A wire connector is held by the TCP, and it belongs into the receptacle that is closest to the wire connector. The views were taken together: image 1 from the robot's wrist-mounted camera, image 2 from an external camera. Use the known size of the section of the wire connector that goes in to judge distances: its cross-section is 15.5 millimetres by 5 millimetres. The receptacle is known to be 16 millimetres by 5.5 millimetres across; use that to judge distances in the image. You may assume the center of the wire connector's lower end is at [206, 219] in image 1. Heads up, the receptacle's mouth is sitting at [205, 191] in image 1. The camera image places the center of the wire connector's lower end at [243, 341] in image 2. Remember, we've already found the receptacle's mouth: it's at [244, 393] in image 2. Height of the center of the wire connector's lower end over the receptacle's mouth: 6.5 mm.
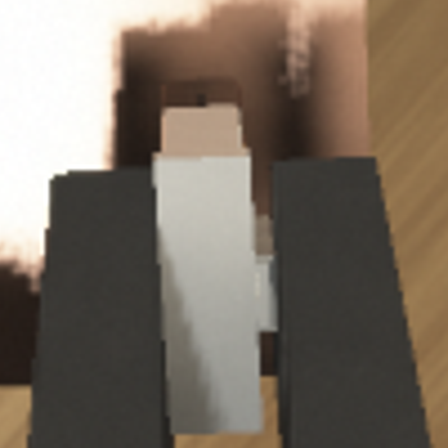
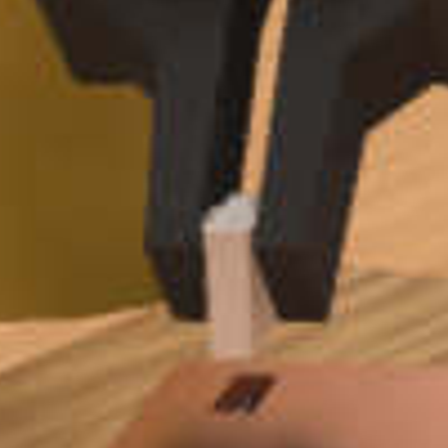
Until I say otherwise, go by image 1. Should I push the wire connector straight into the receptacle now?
Yes. It's lined up and straight, so slide it straight in.
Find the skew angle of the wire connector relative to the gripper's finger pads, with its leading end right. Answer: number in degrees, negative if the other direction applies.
0
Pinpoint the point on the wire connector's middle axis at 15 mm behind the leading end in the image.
[209, 292]
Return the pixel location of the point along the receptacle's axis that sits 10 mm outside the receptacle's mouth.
[206, 235]
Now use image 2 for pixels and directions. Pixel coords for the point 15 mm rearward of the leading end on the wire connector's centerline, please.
[241, 219]
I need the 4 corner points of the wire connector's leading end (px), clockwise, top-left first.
[236, 322], [277, 323], [251, 360], [209, 359]
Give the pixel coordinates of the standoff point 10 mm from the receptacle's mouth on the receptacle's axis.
[243, 312]
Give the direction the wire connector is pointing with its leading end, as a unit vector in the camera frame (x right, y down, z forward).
[0.00, 0.99, 0.14]
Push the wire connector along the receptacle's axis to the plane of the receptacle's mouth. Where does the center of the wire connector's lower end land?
[244, 393]
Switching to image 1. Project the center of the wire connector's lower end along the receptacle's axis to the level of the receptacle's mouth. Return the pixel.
[205, 191]
